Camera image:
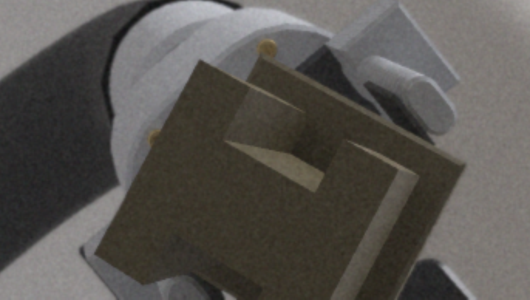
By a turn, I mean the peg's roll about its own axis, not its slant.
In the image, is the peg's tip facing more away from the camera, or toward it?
toward

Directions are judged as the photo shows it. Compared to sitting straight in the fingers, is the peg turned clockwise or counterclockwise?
counterclockwise

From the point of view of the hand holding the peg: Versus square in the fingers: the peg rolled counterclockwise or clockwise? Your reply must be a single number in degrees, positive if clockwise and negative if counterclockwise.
21

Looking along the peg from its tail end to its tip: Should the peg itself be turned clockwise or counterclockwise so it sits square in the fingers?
counterclockwise

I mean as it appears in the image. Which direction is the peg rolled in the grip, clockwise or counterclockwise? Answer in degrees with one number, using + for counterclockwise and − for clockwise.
21
